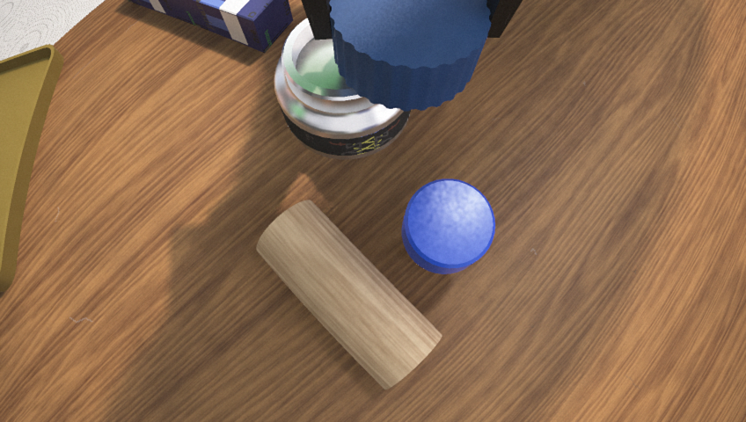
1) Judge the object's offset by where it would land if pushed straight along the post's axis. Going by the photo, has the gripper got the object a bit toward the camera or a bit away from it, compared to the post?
A bit toward the camera, 1.9 mm.

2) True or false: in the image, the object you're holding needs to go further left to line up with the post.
True

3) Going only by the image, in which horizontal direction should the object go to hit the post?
Leftward
